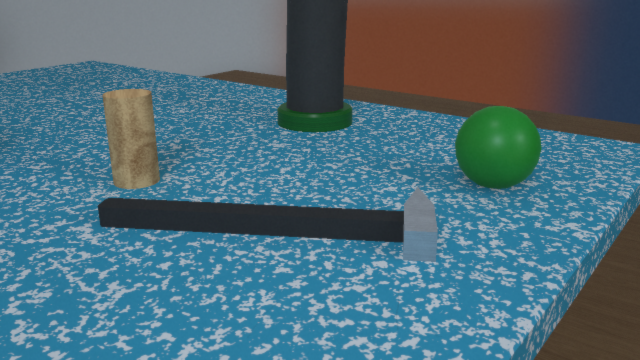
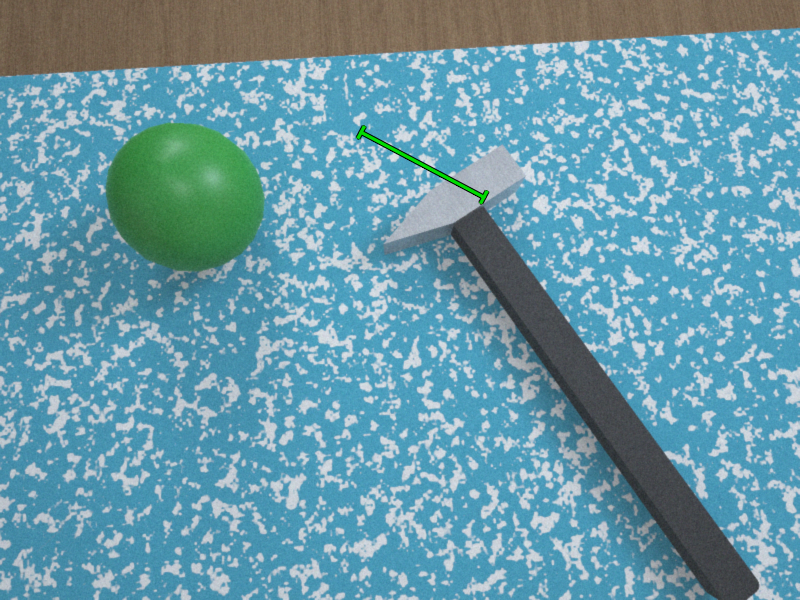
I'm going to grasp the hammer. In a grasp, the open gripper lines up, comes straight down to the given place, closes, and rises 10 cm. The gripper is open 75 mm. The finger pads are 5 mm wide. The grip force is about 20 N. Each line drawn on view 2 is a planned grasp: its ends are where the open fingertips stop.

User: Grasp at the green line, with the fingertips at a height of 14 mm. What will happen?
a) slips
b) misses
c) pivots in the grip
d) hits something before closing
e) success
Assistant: d
